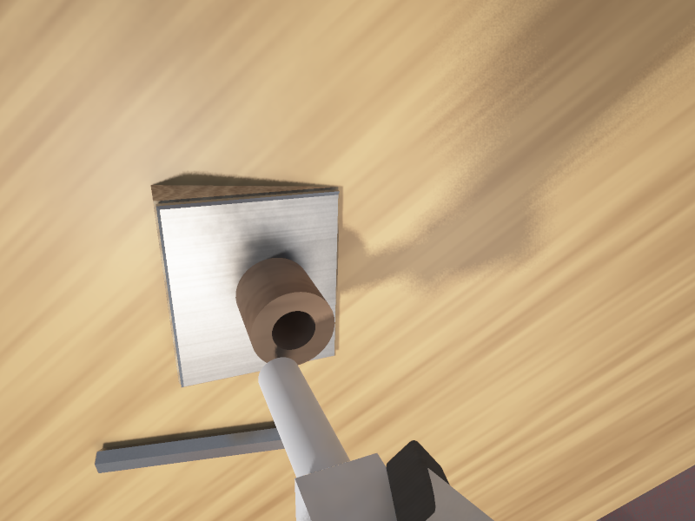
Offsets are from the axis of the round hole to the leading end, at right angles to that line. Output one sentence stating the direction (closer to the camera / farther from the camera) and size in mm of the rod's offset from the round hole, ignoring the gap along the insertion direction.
The rod is 6 mm farther from the camera.
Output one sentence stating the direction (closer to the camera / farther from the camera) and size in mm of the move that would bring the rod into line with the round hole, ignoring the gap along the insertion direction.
Move it 6 mm closer to the camera.
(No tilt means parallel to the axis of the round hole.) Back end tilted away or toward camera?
toward
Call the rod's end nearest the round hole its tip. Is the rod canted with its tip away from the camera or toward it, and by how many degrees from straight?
Tip away from the camera, 2°
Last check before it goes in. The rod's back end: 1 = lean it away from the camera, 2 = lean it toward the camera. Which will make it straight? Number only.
1
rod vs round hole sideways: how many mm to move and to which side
9 mm, right
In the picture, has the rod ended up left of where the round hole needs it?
Yes
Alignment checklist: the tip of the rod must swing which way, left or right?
right
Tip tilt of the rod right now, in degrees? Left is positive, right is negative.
+2°
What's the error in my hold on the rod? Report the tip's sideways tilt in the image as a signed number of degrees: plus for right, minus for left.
-2°
